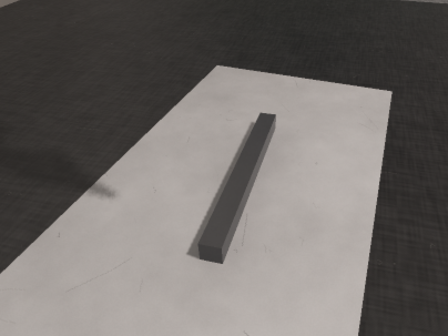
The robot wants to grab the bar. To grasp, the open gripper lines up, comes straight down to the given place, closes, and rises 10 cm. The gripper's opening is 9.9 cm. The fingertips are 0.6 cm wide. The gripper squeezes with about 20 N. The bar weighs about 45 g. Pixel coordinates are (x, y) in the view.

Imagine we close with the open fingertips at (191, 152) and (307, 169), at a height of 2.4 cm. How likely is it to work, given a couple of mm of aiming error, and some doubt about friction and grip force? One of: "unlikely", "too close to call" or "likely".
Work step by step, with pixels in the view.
Way in: clear.
Between the pads: nothing. They close 0.7 cm short of it.
Answer: unlikely
